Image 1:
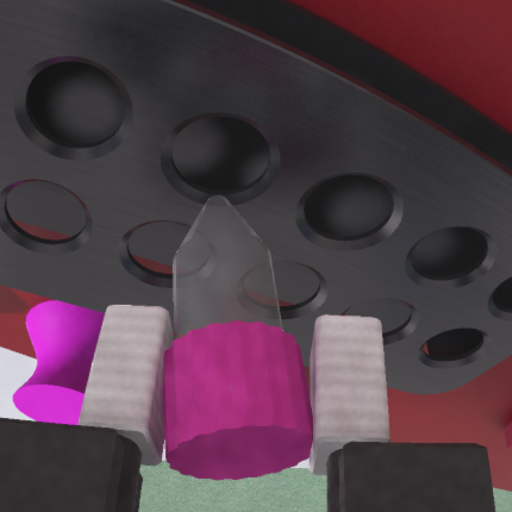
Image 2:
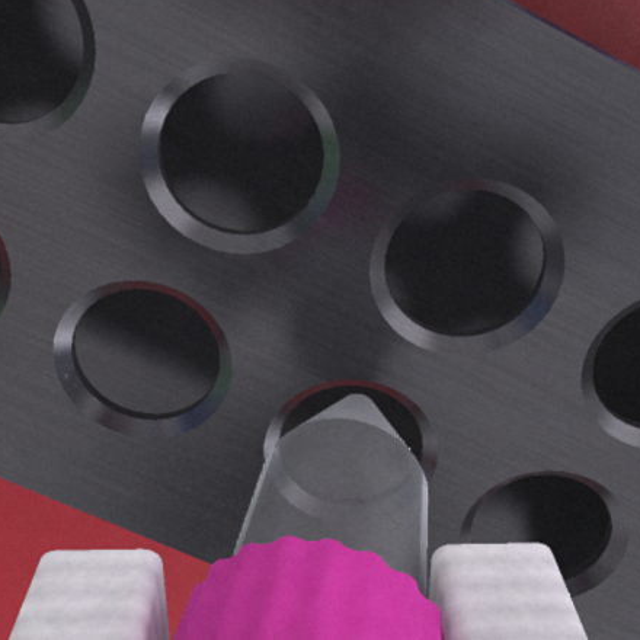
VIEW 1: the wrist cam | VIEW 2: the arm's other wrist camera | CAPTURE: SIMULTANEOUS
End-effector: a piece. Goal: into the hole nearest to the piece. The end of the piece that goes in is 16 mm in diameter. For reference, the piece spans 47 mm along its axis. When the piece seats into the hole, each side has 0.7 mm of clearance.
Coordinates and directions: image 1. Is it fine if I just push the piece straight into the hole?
Not yet. Swing the piece's tail end 6.5 deg to the left, pivoting on its tip. Move the piece 7.7 mm toward the viewer. Then guide it straight in.
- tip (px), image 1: (217, 203)
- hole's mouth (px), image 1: (220, 162)
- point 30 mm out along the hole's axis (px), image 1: (207, 300)
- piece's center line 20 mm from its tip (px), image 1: (224, 291)
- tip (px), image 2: (357, 409)
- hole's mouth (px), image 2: (350, 454)
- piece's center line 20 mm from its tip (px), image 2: (336, 530)
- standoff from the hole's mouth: 2.1 mm
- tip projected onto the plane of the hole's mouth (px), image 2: (357, 399)
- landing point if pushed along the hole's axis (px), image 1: (218, 195)
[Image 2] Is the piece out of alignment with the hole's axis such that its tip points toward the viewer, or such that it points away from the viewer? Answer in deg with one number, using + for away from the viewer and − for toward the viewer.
1.5
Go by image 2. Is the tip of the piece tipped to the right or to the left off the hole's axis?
right
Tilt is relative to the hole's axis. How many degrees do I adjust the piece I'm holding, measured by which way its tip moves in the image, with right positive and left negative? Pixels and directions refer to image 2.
-6.4°
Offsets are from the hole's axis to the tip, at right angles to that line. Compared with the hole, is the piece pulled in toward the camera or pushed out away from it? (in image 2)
Pulled in
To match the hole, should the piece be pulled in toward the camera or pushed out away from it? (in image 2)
Pushed out
